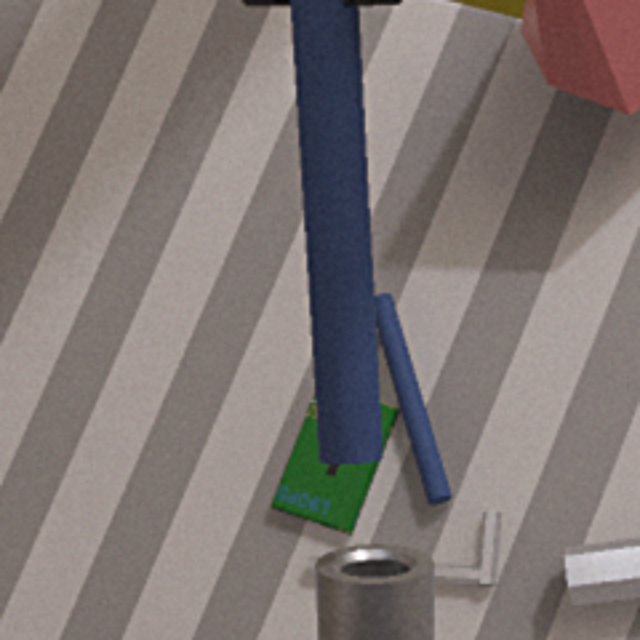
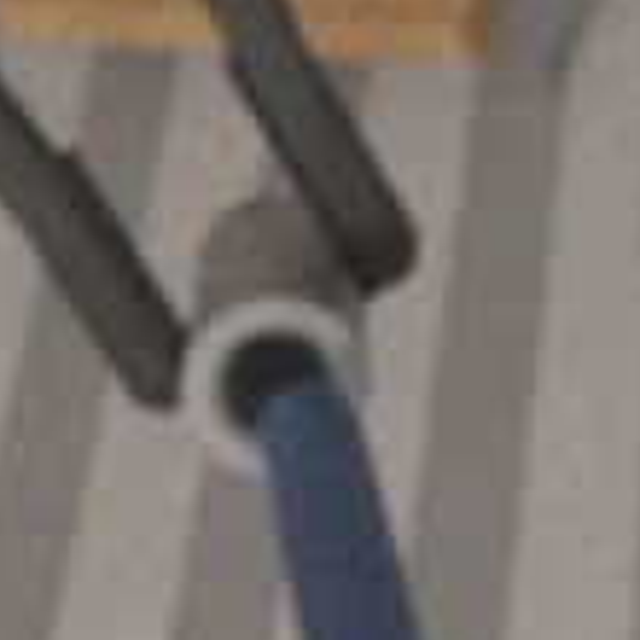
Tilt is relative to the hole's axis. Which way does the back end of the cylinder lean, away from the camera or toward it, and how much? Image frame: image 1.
Away from the camera, 6 degrees.

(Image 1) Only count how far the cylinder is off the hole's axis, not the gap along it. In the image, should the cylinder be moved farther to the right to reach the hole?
Yes

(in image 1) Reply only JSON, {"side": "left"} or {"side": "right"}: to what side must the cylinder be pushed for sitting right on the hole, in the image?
{"side": "right"}

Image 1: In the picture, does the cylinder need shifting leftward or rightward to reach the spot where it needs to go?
It needs shifting rightward.

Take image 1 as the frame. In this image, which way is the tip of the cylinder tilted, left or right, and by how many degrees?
Right, 2 degrees
